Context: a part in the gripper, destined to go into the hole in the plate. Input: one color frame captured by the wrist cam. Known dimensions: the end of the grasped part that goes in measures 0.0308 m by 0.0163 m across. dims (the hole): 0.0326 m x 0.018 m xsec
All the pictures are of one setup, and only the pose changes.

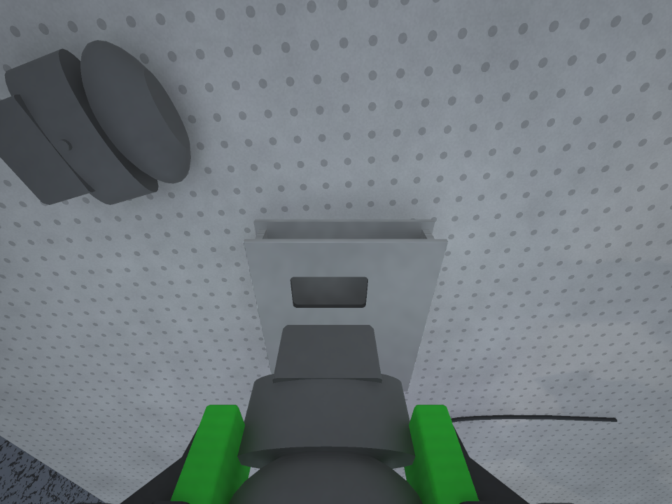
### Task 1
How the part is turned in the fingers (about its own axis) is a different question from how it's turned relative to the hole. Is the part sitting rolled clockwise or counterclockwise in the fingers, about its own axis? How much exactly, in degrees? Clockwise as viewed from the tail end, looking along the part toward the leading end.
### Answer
0 degrees
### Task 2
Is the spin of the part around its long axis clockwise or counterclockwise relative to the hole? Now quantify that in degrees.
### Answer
0 degrees
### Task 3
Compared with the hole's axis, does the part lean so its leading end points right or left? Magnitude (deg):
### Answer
0 degrees
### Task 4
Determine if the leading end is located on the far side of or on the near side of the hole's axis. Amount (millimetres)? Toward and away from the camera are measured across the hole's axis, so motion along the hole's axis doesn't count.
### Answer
0 mm
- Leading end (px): [328, 339]
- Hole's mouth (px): [329, 293]

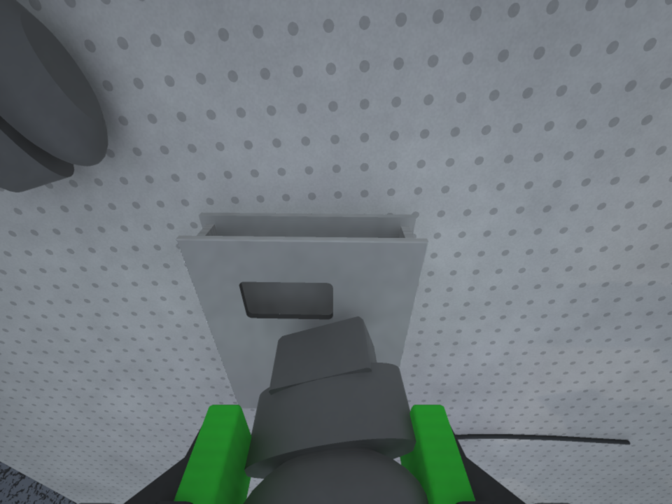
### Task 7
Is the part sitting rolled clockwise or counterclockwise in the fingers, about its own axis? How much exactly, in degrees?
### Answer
Counterclockwise, 19 degrees
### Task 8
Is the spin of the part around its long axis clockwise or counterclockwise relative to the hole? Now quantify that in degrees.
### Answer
Counterclockwise, 19 degrees
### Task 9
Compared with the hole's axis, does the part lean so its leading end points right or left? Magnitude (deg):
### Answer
Left, 2 degrees
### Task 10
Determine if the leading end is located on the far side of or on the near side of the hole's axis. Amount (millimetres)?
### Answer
Far side, 9 mm
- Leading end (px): [326, 340]
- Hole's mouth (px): [287, 301]

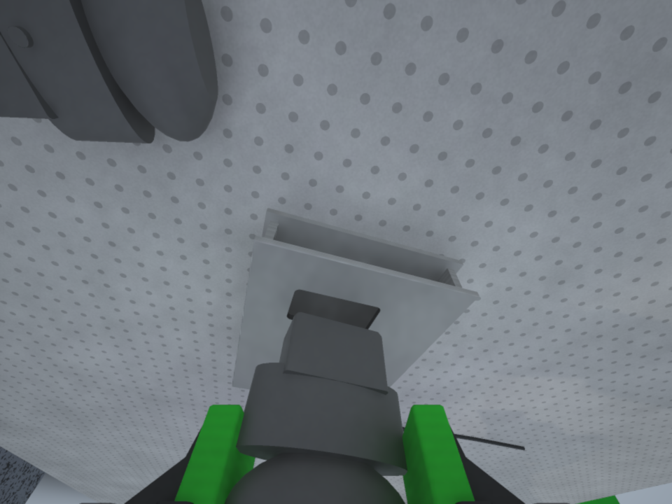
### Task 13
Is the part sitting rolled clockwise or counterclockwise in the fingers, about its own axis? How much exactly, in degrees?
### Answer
Clockwise, 20 degrees
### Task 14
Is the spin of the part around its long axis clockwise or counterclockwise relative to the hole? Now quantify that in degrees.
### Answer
Clockwise, 3 degrees
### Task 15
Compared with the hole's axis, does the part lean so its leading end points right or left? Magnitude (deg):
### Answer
0 degrees
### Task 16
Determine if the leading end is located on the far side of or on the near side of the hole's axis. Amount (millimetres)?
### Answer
0 mm
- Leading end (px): [332, 334]
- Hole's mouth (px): [332, 313]

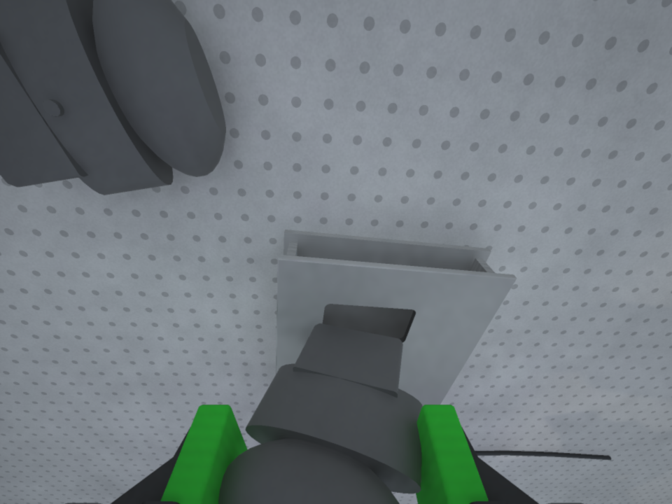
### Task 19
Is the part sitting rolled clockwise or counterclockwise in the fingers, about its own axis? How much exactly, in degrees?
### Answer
Counterclockwise, 2 degrees
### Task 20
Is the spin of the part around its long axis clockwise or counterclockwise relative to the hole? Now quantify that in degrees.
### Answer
Counterclockwise, 10 degrees
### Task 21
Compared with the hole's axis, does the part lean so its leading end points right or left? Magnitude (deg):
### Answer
Right, 18 degrees
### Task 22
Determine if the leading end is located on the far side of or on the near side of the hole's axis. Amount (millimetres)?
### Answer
Far side, 4 mm
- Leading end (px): [357, 346]
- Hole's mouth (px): [367, 324]

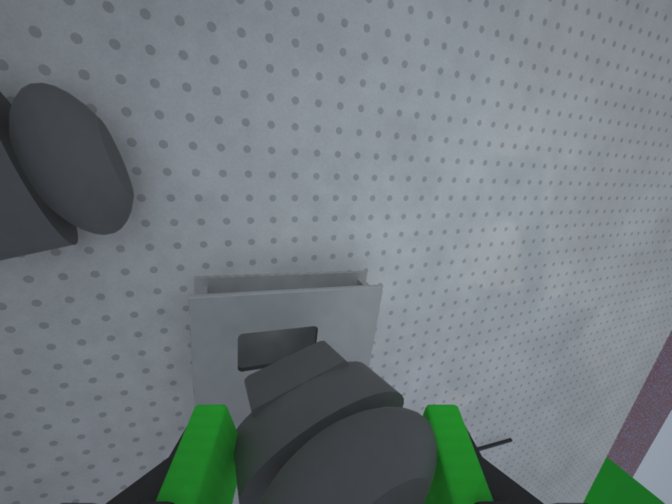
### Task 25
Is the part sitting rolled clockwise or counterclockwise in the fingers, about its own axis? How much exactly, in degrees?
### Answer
Counterclockwise, 16 degrees
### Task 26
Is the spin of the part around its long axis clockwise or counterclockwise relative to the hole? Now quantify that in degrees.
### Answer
Counterclockwise, 17 degrees
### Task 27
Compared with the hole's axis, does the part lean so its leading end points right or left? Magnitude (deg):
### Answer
Left, 8 degrees
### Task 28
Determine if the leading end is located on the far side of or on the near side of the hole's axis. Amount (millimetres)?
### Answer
0 mm
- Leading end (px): [291, 376]
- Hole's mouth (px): [279, 348]

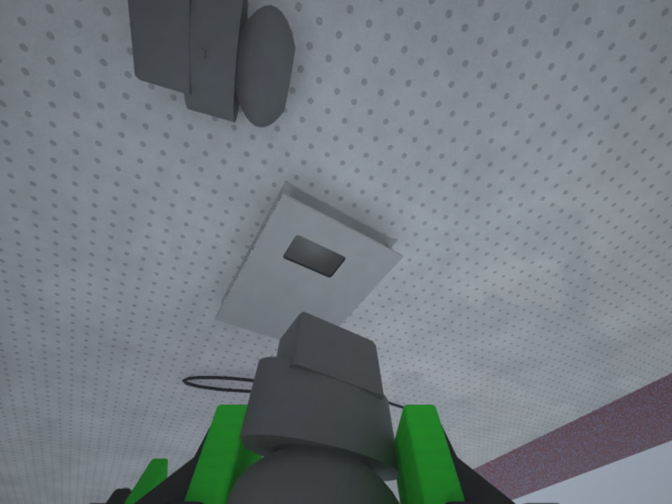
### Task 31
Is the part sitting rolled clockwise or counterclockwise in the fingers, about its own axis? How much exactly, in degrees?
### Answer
Clockwise, 32 degrees
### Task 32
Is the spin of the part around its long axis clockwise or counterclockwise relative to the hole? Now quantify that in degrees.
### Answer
0 degrees
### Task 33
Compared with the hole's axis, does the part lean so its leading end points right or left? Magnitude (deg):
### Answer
Right, 4 degrees
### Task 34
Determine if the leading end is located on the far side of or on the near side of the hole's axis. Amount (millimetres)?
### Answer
Near side, 12 mm
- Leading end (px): [328, 339]
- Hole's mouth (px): [314, 257]
